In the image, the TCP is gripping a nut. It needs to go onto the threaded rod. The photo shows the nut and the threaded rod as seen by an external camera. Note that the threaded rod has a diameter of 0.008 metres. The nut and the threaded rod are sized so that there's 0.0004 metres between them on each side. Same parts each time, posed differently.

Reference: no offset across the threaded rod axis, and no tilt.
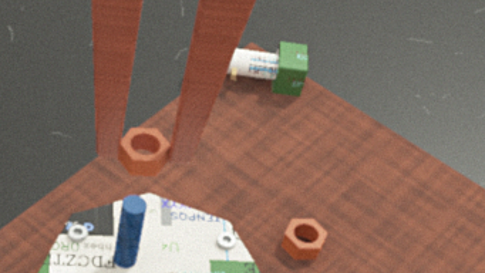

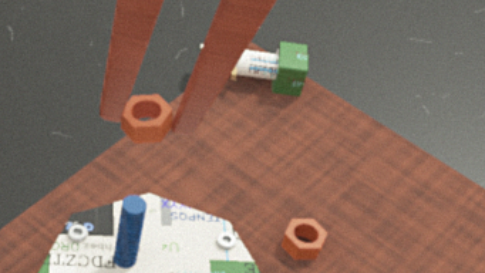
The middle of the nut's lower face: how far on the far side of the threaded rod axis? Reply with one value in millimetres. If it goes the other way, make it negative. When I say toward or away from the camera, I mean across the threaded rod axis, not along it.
+4.6

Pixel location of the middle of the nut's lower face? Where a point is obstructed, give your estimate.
(146, 128)

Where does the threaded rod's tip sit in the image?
(134, 204)

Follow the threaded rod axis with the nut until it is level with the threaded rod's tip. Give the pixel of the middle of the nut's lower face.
(135, 192)

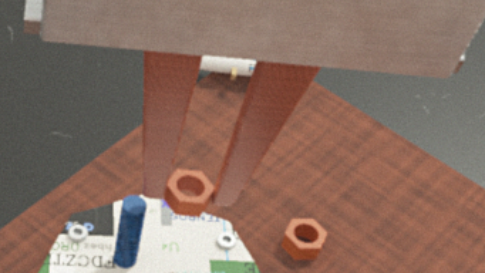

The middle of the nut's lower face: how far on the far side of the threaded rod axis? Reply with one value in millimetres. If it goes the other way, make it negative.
+3.6

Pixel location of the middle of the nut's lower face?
(186, 201)

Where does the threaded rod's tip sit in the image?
(134, 204)

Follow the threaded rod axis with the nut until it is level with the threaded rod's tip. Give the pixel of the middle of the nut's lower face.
(185, 205)

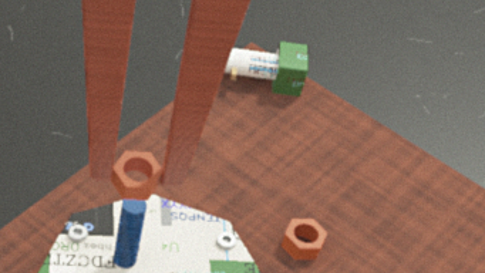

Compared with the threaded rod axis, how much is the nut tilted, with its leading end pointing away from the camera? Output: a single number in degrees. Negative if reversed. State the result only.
+7

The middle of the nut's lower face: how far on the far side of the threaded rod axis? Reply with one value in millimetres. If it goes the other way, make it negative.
-1.3

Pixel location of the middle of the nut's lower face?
(135, 182)

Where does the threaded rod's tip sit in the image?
(134, 204)

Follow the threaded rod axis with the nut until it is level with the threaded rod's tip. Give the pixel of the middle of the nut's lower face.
(130, 206)

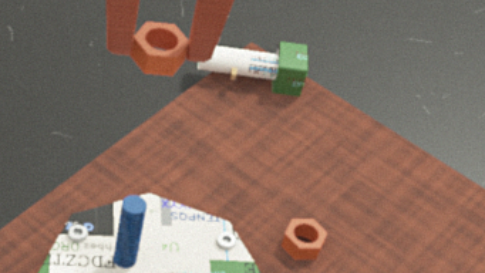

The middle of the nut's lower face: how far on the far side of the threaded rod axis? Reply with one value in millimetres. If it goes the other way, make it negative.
-1.8

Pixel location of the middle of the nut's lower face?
(157, 58)

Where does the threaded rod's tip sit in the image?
(134, 204)

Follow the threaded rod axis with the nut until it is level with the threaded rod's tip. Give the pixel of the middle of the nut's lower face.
(131, 207)
